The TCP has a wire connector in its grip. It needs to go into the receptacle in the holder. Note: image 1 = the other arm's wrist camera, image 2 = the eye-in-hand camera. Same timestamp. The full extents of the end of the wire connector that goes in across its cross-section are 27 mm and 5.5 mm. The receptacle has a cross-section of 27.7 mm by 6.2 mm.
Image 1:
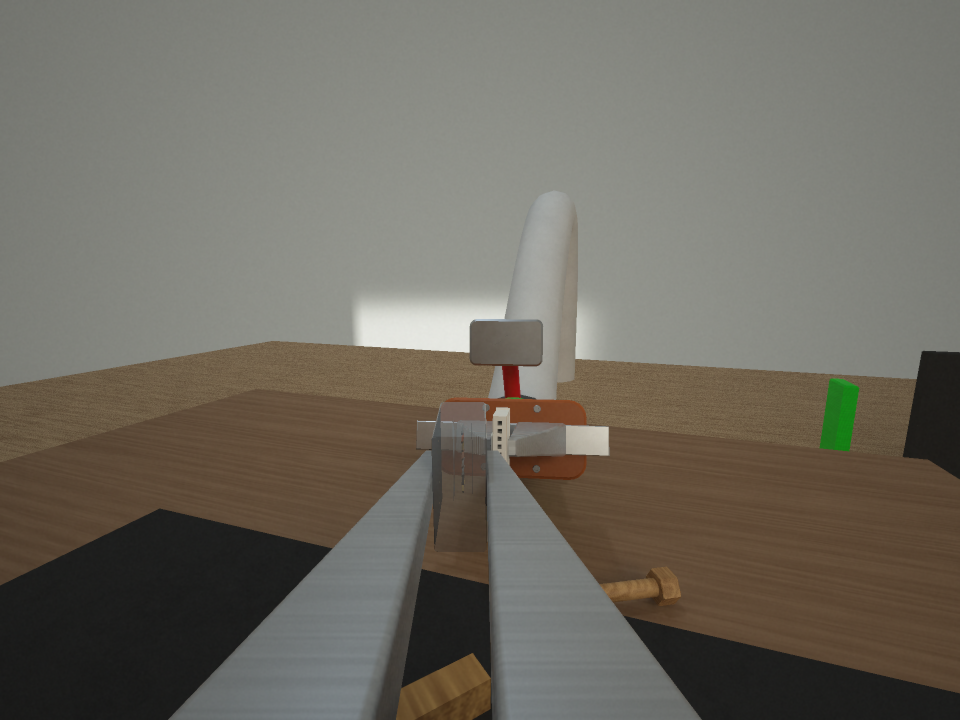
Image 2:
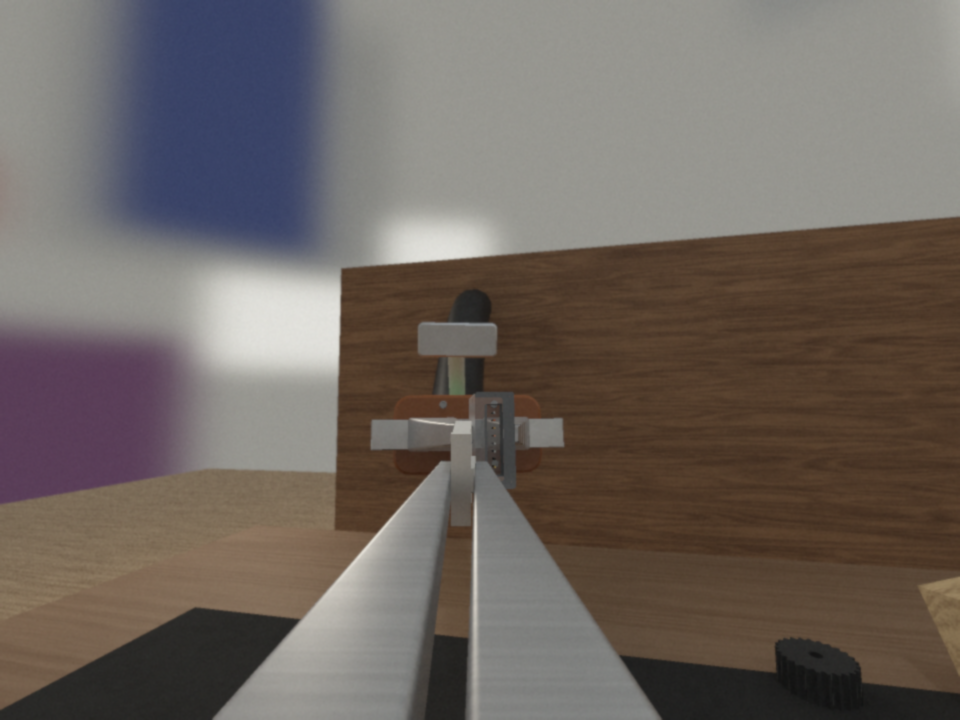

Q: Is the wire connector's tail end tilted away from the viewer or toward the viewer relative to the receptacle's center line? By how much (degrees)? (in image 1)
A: 14° away
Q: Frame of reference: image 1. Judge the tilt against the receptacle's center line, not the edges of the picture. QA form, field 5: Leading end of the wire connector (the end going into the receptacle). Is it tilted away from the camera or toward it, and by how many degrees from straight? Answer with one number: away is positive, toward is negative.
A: -14°
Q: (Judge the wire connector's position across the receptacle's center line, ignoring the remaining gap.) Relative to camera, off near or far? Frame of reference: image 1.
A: Far
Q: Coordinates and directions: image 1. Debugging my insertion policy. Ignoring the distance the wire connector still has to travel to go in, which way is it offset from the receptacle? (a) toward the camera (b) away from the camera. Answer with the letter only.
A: b
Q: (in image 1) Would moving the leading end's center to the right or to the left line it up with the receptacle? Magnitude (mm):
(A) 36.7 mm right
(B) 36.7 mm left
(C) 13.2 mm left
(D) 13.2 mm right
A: C
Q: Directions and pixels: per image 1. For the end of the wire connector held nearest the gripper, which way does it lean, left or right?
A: right
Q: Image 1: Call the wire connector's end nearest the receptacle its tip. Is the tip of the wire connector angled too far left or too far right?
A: Too far left
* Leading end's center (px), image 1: (499, 450)
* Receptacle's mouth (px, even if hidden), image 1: (463, 452)
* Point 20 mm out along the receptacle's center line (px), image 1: (465, 429)
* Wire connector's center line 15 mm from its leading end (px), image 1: (501, 443)
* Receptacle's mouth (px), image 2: (495, 439)
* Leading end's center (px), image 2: (463, 458)
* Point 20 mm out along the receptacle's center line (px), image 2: (503, 440)
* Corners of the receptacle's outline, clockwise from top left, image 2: (486, 403), (502, 403), (503, 476), (487, 476)
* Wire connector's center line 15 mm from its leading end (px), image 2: (461, 473)
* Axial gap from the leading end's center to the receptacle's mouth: 14.2 mm
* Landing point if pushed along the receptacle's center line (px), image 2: (461, 456)
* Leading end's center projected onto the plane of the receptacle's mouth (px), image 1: (501, 468)
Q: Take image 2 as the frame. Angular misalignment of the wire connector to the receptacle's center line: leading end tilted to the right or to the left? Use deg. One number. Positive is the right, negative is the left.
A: 6
